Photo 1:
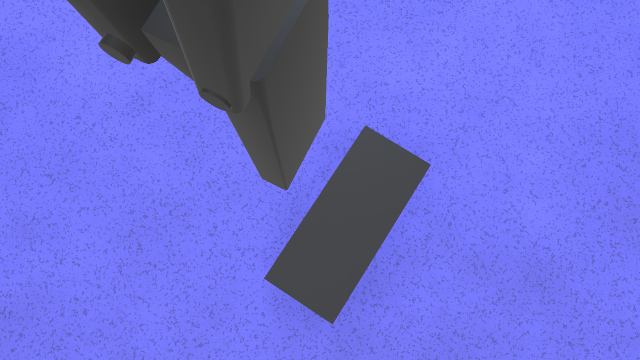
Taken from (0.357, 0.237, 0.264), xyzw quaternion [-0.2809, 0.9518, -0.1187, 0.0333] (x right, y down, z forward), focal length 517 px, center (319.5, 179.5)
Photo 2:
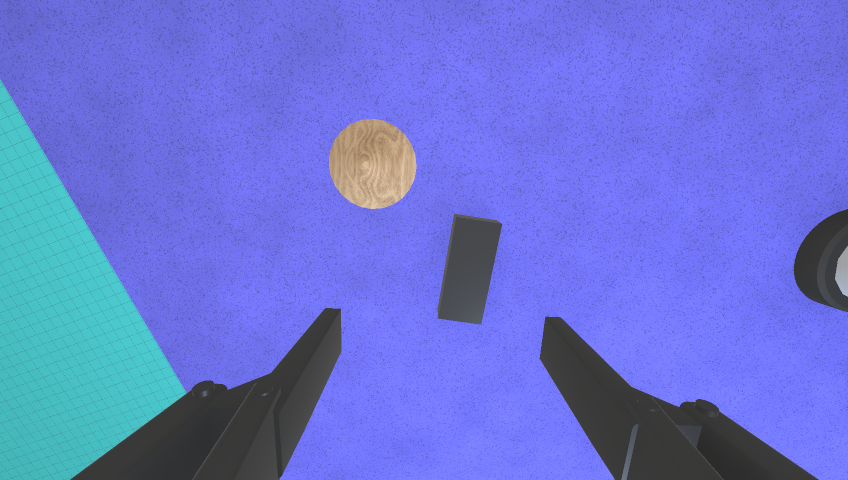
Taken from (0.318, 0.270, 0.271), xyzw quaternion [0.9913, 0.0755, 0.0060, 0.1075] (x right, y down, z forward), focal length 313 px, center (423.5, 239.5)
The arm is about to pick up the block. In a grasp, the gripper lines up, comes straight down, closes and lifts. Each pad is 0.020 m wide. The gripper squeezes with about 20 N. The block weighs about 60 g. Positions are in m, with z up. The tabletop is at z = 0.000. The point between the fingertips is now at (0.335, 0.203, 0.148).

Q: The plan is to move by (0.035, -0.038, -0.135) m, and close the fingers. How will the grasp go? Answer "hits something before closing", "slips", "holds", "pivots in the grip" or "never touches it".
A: holds

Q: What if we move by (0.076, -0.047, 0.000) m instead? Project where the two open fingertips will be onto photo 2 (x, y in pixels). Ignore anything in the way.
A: (491, 444) and (675, 451)

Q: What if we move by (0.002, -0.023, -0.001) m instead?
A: (342, 377) and (534, 384)

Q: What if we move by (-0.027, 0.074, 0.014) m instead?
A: (272, 139) and (530, 150)

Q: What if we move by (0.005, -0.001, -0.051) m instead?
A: (372, 291) and (519, 297)
